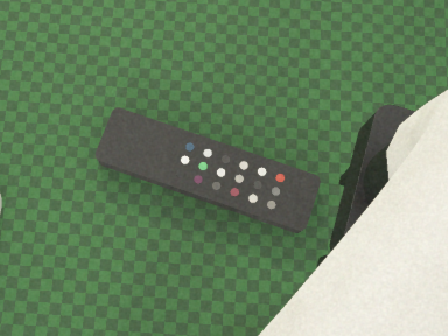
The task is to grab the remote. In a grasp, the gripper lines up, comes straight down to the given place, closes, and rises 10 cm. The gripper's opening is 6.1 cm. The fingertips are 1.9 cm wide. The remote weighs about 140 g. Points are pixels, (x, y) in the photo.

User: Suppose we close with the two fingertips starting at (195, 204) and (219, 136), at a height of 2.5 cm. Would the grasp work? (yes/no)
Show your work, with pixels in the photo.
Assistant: Way in: clear.
Between the pads: nothing. They close 0.5 cm short of it.
Answer: no
